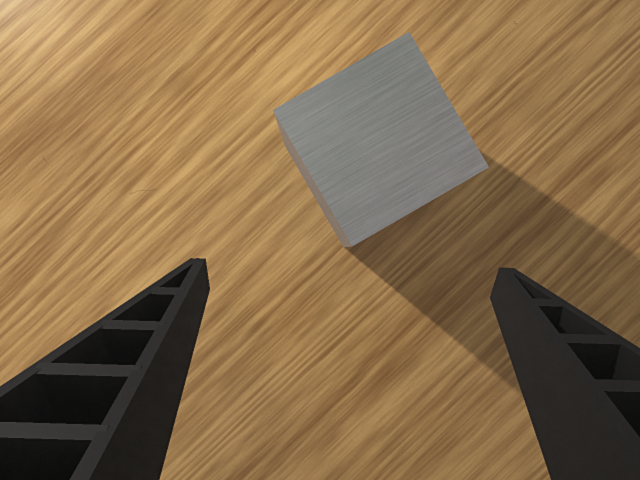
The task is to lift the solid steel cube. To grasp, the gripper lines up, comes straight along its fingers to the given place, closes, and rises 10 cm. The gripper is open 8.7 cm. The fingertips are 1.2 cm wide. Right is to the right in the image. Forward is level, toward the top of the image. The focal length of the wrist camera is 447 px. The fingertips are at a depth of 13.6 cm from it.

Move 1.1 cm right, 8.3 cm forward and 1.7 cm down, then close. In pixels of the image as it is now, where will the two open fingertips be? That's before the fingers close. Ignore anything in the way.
(254, 30) and (505, 38)

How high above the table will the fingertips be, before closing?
7.1 cm

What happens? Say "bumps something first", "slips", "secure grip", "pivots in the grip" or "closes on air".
closes on air
